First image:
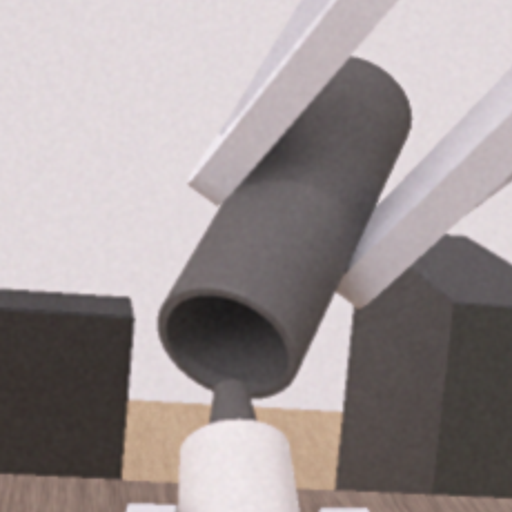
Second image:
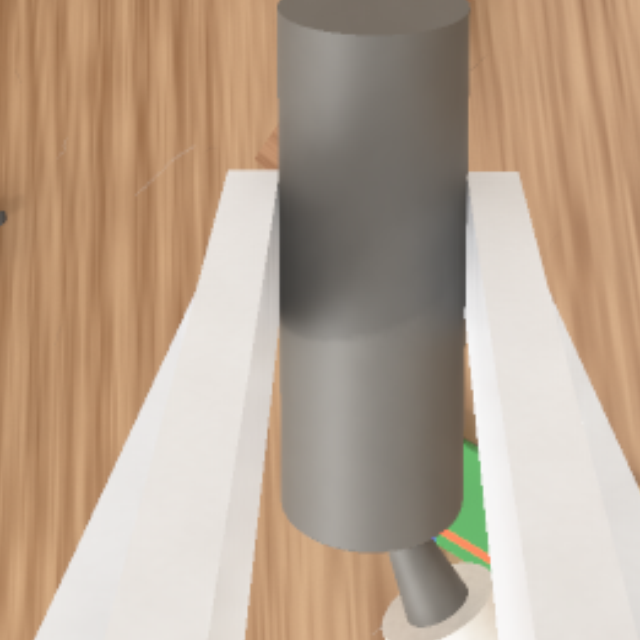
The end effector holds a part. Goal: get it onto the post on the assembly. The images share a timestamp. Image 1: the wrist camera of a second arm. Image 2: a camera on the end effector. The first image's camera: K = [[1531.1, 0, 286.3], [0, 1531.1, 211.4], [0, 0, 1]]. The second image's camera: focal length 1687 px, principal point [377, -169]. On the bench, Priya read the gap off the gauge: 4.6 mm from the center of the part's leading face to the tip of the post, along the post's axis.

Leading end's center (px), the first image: [226, 345]
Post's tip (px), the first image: [230, 390]
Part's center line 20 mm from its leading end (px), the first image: [287, 230]
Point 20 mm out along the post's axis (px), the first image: [221, 243]
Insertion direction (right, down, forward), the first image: [0.08, 0.74, -0.66]
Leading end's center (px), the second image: [372, 499]
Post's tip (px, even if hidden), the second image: [403, 532]
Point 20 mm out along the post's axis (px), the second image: [310, 336]
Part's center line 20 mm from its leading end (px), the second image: [372, 288]
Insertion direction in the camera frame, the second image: [0.41, 0.91, 0.11]
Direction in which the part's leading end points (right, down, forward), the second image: [0.00, 0.98, 0.19]
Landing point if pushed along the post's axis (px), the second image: [393, 544]
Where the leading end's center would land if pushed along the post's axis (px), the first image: [228, 381]
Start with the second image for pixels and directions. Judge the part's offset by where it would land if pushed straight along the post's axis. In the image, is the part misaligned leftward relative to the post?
Yes
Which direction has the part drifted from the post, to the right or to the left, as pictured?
It has drifted to the left.
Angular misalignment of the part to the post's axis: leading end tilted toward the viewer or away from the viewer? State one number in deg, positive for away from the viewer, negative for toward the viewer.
10
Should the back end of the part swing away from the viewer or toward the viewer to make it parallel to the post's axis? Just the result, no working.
Away
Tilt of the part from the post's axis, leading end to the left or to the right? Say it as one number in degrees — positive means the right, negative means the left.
-23
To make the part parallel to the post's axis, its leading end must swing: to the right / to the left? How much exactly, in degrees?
23 deg right
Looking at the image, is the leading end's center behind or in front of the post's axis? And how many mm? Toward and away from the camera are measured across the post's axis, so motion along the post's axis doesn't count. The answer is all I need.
1.0 mm in front
